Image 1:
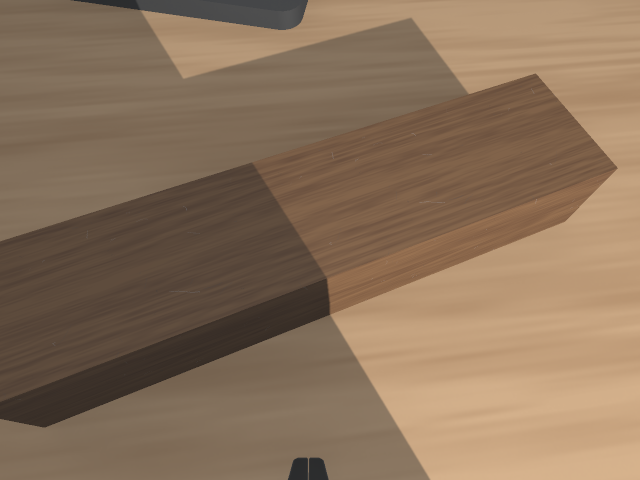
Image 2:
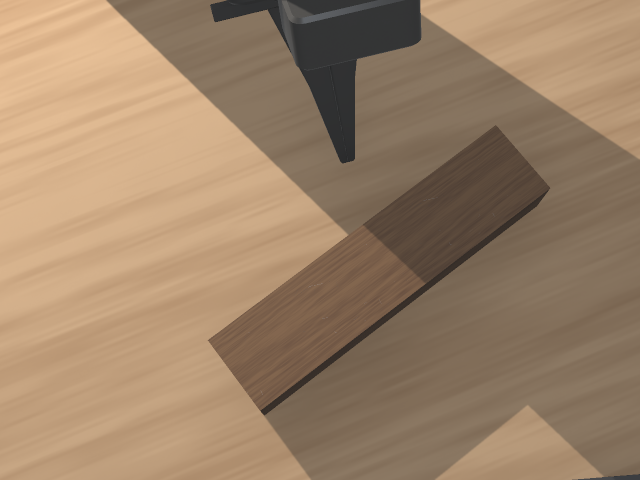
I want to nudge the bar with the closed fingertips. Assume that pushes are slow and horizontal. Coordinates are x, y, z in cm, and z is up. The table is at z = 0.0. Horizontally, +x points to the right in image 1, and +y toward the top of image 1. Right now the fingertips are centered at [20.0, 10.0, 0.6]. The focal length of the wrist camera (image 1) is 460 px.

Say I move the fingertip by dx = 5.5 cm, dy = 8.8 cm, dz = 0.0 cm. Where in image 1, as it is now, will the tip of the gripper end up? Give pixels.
[472, 180]

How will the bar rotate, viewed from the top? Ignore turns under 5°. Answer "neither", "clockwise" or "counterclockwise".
counterclockwise

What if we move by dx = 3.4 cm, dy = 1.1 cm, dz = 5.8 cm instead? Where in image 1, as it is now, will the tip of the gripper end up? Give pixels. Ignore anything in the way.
[529, 374]
